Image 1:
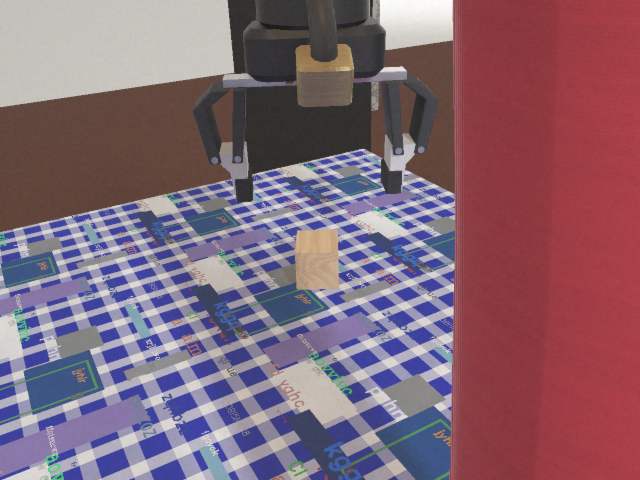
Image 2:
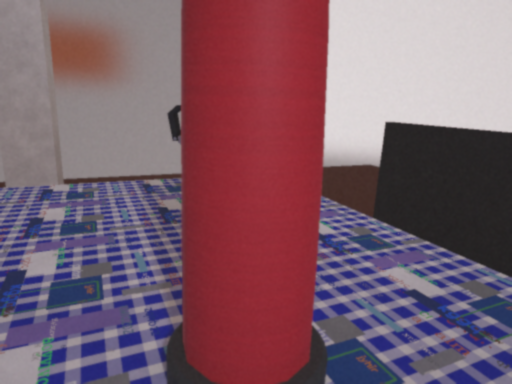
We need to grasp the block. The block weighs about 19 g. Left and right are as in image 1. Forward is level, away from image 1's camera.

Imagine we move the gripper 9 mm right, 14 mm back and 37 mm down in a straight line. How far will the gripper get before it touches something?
All the way
